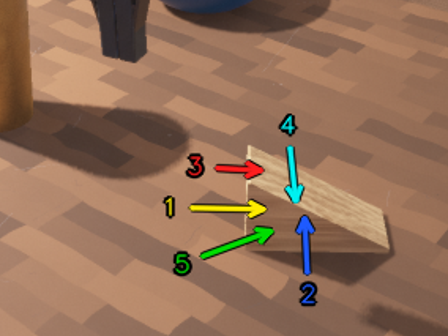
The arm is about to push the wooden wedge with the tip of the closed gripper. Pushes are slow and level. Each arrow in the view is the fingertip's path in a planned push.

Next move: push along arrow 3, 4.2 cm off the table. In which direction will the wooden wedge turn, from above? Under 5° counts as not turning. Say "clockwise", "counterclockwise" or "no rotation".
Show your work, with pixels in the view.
The push goes from (217, 168) to (260, 170).
In the view, it goes mostly right.
The center of mass is at (296, 209). Projected to the push's height, it's at (299, 172).
The push's line passes through the center of mass.
Pushing right, through the center of mass, slides it with almost no turn.
Answer: no rotation
